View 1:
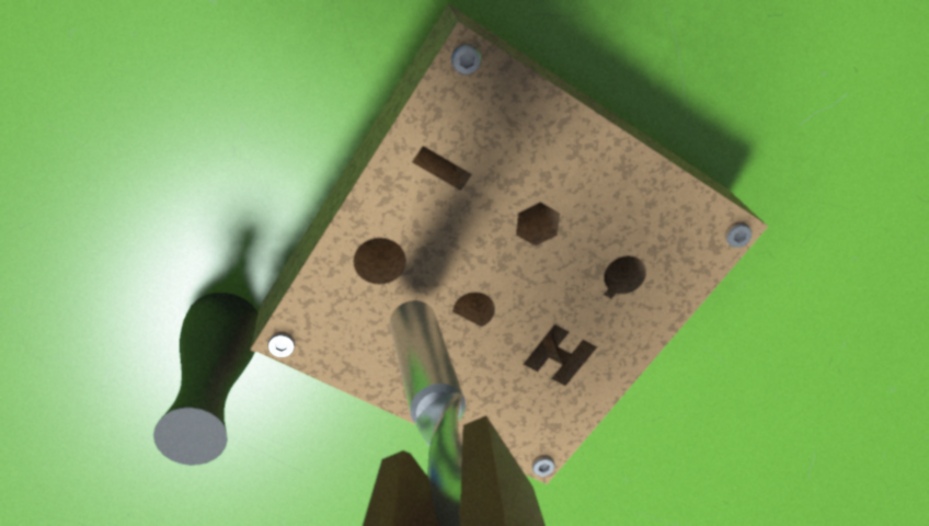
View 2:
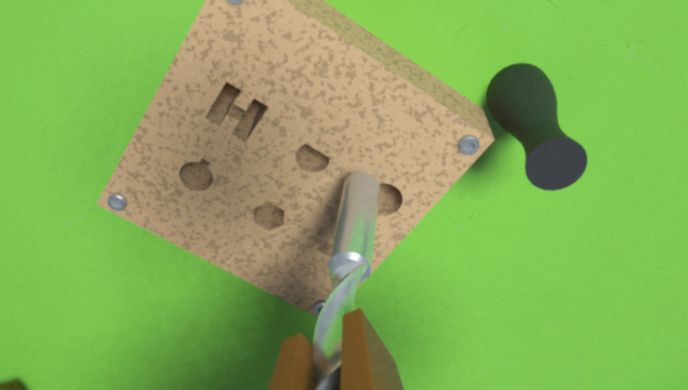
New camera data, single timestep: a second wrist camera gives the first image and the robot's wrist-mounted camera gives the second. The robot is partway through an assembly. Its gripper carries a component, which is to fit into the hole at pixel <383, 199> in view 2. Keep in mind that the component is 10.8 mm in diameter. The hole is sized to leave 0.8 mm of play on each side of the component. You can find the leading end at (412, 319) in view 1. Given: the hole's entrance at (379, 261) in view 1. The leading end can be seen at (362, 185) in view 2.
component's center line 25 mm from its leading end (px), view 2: (353, 239)
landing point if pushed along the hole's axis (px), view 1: (410, 299)

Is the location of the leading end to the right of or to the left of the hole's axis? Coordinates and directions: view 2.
left

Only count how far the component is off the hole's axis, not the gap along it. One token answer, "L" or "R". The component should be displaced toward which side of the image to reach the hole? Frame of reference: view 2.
R
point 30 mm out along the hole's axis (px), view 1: (382, 329)

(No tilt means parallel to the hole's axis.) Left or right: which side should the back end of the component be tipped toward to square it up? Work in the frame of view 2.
Right
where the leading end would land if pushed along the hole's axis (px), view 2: (362, 170)

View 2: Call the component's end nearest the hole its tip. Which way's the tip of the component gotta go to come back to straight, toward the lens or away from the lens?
Away

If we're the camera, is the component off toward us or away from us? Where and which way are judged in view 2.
toward us

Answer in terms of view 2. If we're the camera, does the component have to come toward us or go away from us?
away from us
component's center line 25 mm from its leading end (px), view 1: (429, 376)
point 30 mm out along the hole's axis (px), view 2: (385, 259)

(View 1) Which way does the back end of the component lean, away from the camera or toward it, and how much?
Toward the camera, 2.9 degrees.

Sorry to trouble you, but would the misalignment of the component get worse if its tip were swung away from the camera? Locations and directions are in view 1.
Yes
